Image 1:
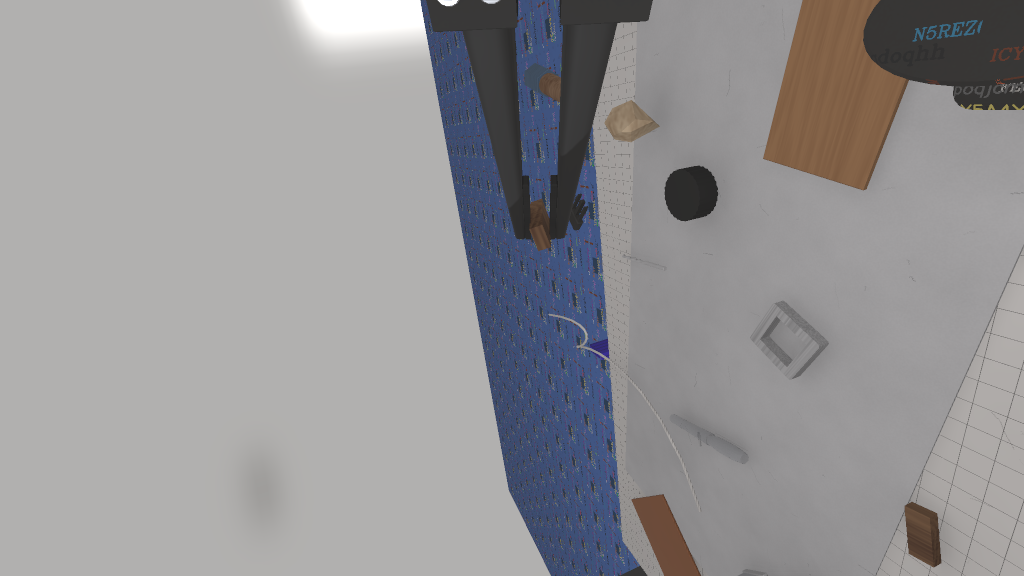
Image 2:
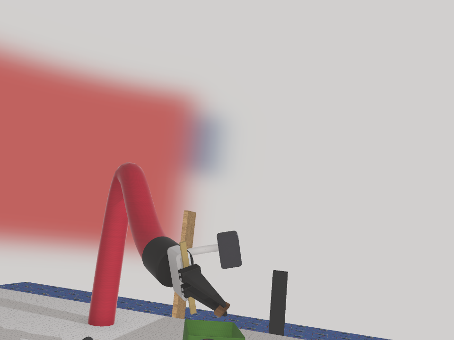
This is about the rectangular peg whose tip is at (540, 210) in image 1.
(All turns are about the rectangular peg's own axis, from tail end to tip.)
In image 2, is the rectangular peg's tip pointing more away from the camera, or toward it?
Toward
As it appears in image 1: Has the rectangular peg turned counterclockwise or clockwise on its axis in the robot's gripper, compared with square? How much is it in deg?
19° counterclockwise
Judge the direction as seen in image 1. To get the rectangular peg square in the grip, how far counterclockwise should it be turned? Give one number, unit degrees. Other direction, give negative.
-19
